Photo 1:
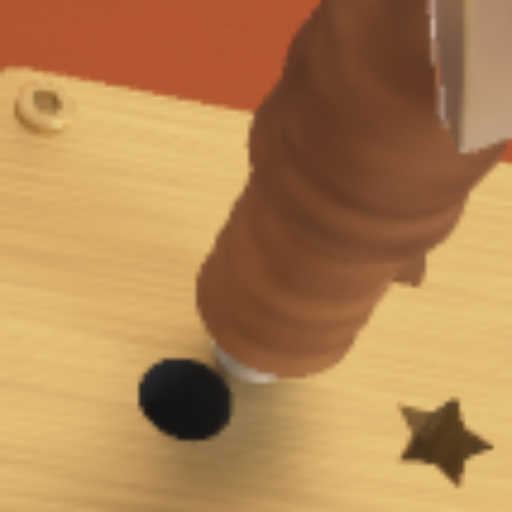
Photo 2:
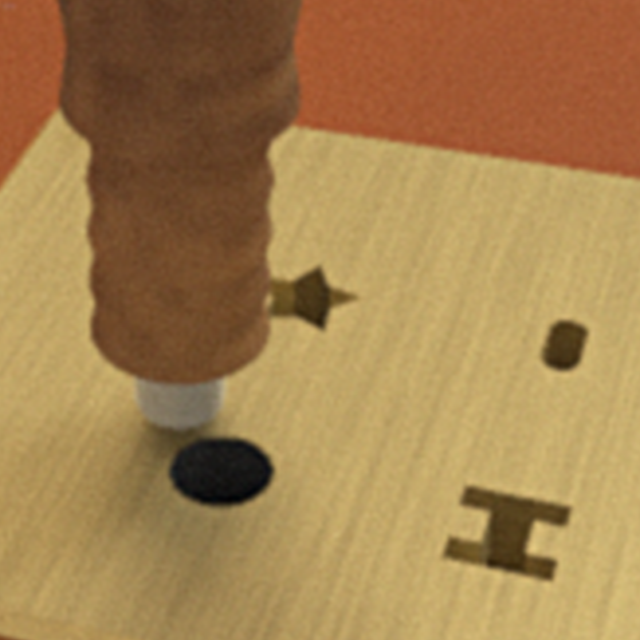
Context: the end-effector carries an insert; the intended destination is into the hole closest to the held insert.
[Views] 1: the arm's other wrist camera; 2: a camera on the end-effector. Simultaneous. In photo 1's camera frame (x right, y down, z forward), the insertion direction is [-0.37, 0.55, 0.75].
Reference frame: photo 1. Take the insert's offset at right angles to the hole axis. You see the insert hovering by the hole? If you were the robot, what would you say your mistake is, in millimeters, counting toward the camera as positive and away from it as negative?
-6 mm
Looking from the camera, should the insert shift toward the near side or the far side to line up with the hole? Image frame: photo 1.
Near side
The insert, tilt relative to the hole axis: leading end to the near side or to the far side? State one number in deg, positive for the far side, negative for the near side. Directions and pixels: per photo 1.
+1.9
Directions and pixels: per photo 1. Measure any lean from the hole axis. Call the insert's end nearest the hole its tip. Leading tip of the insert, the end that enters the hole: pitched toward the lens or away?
Away
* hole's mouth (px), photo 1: (185, 399)
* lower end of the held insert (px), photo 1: (252, 347)
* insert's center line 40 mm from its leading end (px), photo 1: (421, 57)
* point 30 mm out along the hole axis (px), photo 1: (295, 178)
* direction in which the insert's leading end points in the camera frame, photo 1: [-0.38, 0.52, 0.76]
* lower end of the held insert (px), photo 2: (179, 399)
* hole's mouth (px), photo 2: (221, 470)
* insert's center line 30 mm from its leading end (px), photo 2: (179, 54)
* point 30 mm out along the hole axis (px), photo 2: (207, 121)
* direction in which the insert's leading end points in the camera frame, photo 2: [0.02, 0.85, 0.52]
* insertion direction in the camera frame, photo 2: [0.06, 0.85, 0.52]
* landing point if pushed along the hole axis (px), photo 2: (180, 414)
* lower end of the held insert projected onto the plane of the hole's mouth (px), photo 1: (247, 357)
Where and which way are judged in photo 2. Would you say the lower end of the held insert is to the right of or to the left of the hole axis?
left
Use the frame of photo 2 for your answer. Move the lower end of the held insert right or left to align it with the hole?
right
